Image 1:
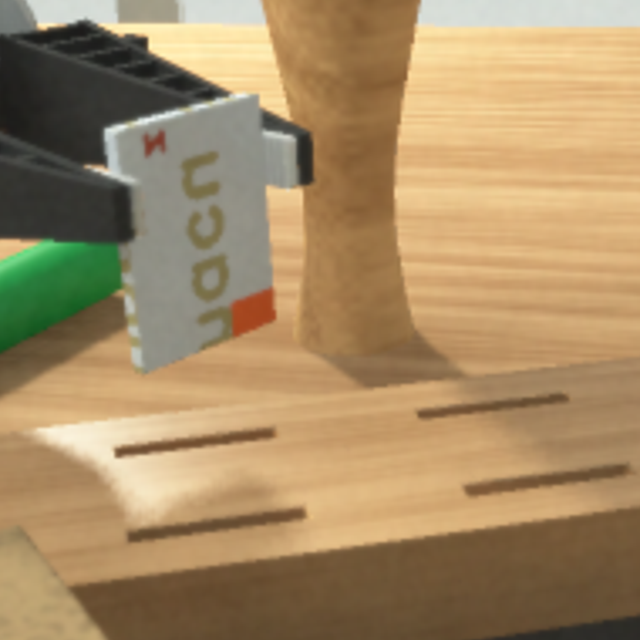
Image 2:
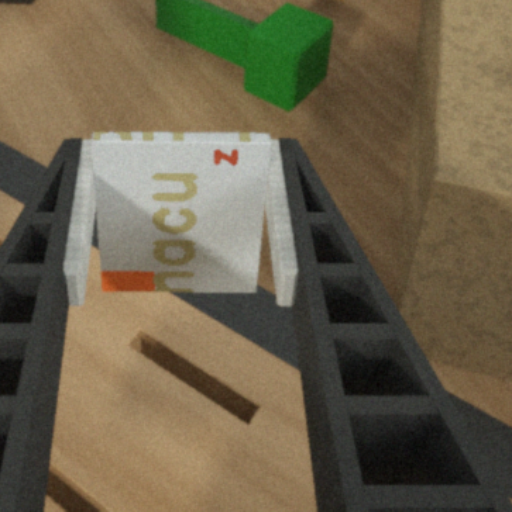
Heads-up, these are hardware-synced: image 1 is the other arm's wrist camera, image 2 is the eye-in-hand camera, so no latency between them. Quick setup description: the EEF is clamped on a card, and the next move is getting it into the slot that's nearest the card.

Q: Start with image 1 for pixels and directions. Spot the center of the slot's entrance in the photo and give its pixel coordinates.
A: (218, 523)
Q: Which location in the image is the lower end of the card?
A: (207, 345)
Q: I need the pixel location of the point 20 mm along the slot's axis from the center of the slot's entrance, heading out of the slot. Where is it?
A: (206, 395)
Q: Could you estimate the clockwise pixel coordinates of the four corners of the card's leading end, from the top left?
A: (133, 371), (265, 318), (276, 321), (144, 375)
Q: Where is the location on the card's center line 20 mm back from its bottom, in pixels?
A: (193, 202)
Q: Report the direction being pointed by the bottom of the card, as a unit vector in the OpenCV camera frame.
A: [0.05, 0.90, 0.44]
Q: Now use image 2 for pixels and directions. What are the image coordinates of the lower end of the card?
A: (178, 287)
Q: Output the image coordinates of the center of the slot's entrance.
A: (191, 373)
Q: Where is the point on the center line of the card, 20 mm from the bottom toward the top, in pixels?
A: (180, 198)
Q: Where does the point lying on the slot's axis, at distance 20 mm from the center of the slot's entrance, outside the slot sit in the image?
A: (192, 303)
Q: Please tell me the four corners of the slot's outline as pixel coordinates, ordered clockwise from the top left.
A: (140, 328), (259, 405), (248, 423), (127, 343)
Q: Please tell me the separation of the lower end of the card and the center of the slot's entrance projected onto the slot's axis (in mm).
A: 26.2
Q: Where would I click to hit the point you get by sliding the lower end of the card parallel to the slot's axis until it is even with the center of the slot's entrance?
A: (178, 382)
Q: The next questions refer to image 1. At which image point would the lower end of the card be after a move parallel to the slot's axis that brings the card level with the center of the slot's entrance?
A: (222, 514)
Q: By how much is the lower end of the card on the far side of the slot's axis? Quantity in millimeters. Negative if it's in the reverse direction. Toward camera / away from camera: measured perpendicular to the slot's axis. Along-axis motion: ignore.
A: 2.6
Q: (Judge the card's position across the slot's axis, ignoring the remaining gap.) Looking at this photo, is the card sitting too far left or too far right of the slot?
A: It's sitting too far right.
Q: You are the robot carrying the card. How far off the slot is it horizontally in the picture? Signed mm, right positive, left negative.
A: +0.7 mm
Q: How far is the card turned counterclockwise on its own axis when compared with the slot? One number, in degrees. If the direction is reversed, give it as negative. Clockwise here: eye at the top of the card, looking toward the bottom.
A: 35
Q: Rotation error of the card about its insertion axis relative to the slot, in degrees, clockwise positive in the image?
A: -35
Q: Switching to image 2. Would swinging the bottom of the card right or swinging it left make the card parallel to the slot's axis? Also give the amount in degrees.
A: 0°
